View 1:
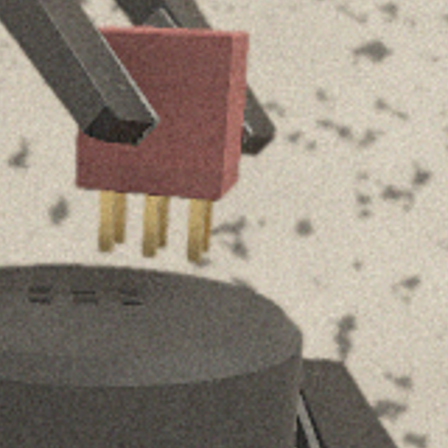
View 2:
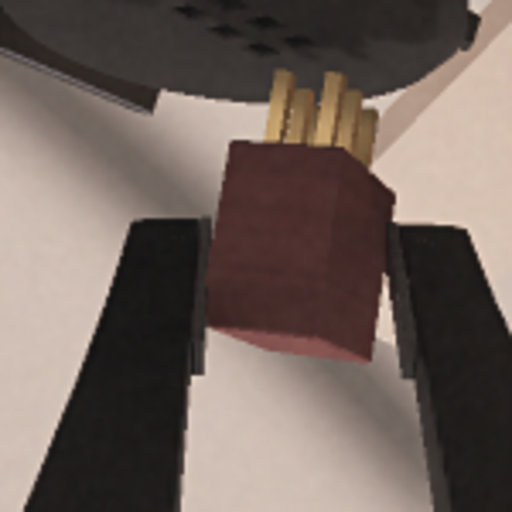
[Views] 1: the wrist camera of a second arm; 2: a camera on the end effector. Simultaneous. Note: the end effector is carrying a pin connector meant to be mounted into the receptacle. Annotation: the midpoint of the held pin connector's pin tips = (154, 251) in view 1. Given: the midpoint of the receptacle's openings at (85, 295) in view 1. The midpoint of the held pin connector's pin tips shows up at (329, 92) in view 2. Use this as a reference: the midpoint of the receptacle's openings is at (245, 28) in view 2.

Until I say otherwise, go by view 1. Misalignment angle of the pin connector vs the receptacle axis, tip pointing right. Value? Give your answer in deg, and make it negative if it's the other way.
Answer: -0.2
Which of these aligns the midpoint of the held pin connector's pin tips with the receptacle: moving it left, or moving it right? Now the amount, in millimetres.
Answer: Left, 8 mm
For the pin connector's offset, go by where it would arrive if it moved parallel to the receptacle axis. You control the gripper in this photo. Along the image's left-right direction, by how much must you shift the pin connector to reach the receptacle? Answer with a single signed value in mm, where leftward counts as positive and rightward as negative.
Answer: +8 mm
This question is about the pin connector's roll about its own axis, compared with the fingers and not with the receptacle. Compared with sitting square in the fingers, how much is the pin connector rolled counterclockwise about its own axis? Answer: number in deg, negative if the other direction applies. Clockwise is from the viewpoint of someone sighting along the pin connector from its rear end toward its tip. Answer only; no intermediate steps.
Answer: 23.2
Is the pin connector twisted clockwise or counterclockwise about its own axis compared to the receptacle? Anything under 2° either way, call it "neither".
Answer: Clockwise
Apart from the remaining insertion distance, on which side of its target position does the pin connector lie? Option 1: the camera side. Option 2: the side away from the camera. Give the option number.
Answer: 2
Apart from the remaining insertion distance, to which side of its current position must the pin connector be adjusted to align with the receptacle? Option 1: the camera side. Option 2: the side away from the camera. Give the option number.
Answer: 1
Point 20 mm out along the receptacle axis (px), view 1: (92, 113)
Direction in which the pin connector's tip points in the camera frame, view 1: [-0.03, 0.96, 0.29]
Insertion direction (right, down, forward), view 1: [-0.03, 0.97, 0.24]
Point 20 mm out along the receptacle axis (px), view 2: (217, 232)
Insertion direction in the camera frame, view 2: [0.12, -0.96, 0.23]
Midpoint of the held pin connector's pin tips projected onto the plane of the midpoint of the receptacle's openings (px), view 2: (334, 49)
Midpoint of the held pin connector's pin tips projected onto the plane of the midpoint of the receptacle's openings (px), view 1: (152, 288)
